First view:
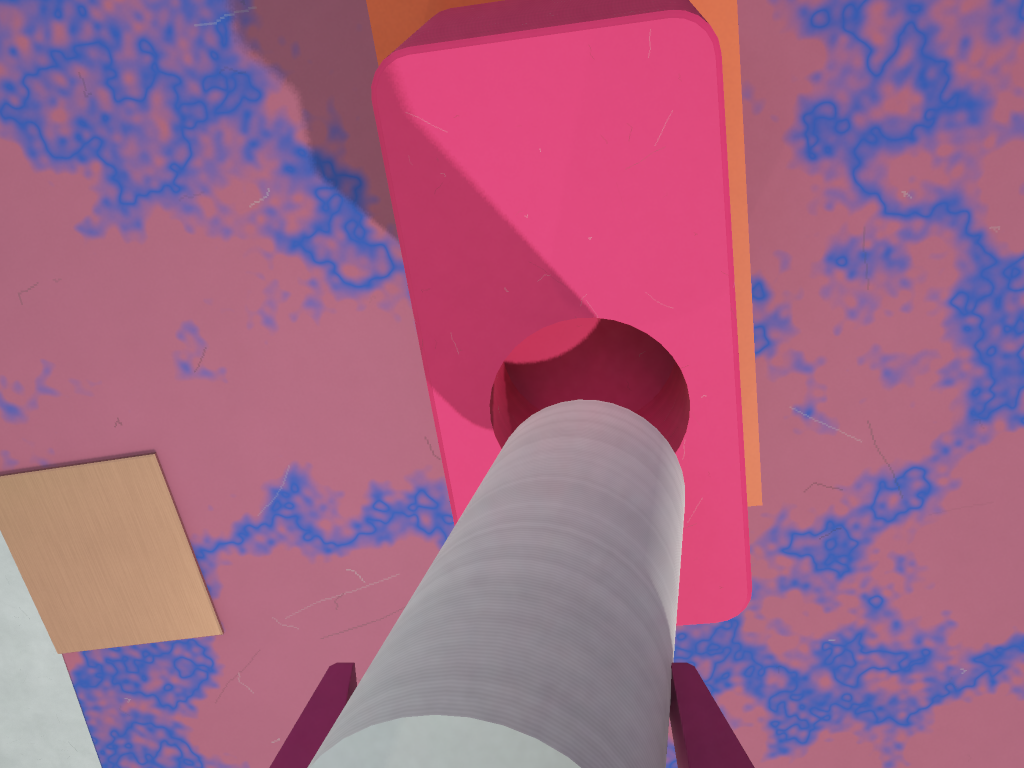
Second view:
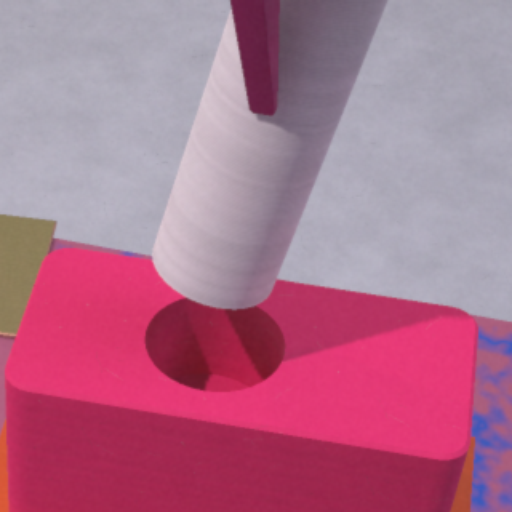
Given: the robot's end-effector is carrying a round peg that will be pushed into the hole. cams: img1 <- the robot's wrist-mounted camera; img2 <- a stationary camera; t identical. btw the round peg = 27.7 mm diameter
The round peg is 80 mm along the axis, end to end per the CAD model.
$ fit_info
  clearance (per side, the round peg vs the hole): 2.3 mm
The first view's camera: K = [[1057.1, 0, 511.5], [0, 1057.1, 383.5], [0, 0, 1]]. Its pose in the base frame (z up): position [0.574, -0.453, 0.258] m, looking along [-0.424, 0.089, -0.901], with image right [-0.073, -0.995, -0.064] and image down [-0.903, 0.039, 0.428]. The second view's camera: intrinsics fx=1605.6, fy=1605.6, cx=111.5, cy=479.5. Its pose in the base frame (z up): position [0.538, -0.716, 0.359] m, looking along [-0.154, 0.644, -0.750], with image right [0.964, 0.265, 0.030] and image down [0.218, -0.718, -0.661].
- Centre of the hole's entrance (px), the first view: (589, 410)
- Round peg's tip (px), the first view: (588, 492)
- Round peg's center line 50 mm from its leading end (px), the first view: (530, 669)
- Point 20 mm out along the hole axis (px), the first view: (589, 473)
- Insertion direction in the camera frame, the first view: [0.06, -0.43, 0.90]
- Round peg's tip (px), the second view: (213, 267)
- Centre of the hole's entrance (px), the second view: (215, 341)
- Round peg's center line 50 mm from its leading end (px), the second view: (284, 71)
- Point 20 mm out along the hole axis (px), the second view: (222, 275)
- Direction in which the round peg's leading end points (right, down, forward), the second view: [-0.24, 0.68, 0.69]
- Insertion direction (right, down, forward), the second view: [-0.03, 0.66, 0.75]
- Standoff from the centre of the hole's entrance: 21.6 mm
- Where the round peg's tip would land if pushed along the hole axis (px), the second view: (205, 339)
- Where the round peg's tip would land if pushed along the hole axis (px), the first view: (587, 422)

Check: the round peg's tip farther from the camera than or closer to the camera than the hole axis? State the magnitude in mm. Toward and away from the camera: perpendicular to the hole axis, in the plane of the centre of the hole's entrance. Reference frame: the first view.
Farther, 2.2 mm

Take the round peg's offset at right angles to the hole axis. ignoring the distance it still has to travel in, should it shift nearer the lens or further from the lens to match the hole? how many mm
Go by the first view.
nearer the lens, 2.2 mm

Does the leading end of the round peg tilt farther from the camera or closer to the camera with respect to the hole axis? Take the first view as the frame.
Farther

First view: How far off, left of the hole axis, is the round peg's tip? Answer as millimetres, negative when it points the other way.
0.2

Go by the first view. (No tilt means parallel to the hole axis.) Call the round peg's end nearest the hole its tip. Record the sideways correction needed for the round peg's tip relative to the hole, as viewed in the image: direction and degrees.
Left, 7°

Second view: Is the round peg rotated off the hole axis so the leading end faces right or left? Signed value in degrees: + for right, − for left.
-12

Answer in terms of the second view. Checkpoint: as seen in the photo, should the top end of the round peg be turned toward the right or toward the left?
left
